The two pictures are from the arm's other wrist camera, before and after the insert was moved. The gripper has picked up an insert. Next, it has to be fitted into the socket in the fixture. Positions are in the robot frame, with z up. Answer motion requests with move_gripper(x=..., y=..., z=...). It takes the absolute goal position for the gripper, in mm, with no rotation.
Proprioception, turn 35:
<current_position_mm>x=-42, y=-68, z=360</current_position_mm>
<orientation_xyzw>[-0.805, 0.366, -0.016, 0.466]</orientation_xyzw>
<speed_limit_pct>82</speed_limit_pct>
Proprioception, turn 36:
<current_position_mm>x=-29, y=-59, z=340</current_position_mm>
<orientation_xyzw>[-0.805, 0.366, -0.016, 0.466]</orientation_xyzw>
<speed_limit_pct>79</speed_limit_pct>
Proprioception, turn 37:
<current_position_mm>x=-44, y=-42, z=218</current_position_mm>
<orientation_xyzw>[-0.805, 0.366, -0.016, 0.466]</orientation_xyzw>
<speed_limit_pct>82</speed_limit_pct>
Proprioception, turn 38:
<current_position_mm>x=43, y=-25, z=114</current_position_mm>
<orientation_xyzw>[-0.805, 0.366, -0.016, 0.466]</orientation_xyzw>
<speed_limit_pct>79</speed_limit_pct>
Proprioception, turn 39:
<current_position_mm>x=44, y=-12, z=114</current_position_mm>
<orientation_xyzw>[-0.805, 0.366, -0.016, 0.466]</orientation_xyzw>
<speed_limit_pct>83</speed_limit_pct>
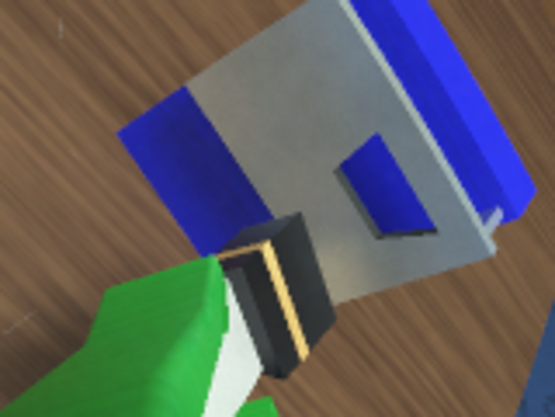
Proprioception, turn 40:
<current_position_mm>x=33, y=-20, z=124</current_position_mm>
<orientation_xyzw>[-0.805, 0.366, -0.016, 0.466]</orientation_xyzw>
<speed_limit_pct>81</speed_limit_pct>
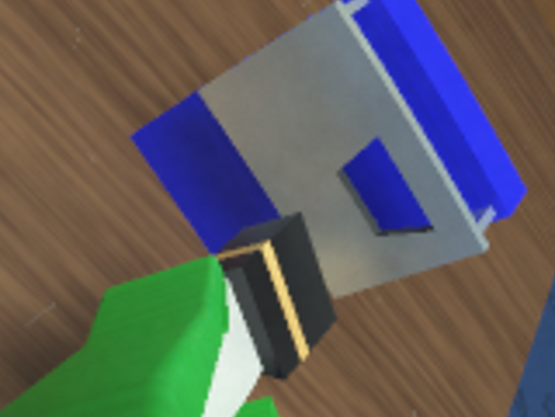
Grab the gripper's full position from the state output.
x=33, y=-20, z=124
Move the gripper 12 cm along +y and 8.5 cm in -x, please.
move_gripper(x=-52, y=100, z=124)
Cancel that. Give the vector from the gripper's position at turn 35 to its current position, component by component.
x=75, y=48, z=-236
